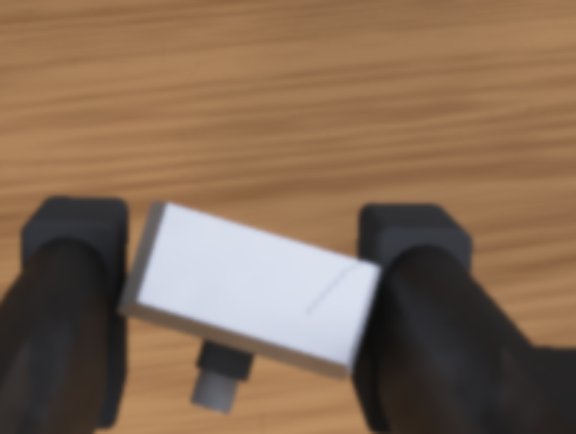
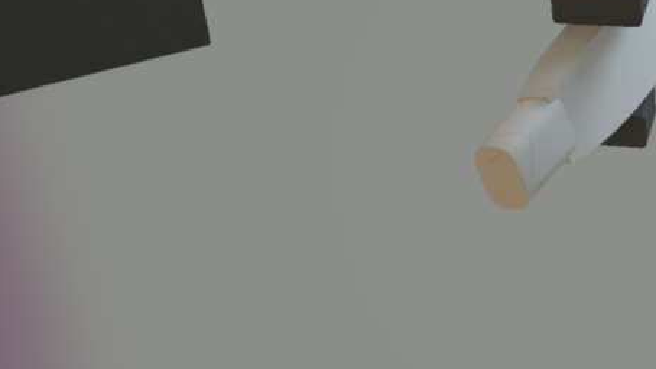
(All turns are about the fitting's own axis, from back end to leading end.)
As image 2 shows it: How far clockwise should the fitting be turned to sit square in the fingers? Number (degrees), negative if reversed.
16
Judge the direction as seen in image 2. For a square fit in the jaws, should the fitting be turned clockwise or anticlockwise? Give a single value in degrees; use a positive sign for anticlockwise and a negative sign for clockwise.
-16
